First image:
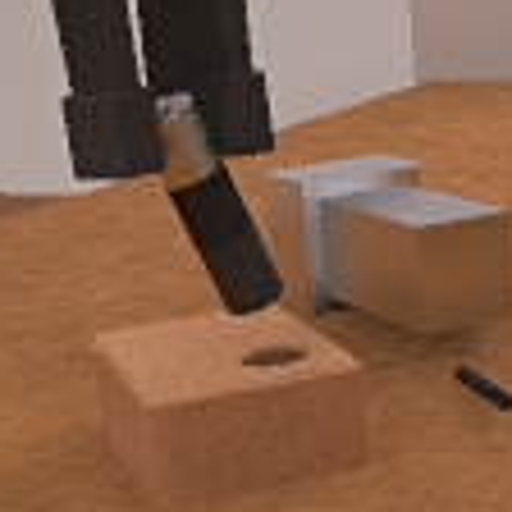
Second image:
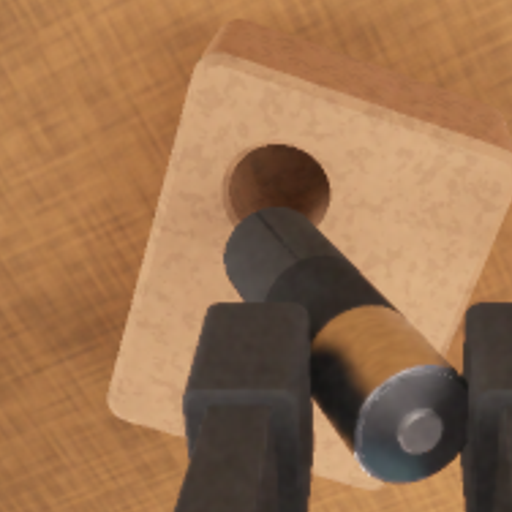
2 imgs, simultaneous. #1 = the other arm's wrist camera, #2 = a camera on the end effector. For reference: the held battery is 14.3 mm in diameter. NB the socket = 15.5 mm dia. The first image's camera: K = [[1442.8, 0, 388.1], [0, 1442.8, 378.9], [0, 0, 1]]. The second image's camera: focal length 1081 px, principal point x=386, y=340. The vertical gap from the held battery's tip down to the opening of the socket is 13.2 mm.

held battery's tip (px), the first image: x=256, y=298
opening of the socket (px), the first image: x=271, y=355
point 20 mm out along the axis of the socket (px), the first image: x=263, y=271
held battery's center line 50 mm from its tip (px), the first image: x=161, y=109
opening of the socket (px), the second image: x=279, y=195
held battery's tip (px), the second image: x=271, y=253
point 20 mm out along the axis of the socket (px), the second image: x=266, y=246
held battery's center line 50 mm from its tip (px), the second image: x=417, y=428
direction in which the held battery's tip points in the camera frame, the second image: [-0.39, -0.43, 0.81]
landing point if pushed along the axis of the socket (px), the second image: x=280, y=219
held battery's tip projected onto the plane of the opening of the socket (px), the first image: x=261, y=352

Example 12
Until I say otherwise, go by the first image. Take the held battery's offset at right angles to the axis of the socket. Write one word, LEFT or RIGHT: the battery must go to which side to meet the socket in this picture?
RIGHT

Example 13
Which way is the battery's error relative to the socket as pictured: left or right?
Left

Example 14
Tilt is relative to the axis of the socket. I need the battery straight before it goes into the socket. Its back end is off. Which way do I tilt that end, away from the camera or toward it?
Away from the camera.

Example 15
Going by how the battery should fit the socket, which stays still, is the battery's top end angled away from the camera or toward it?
The top end is angled 14 degrees toward the camera.

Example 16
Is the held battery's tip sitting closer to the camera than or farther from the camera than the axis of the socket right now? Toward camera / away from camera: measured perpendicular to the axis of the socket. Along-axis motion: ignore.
farther
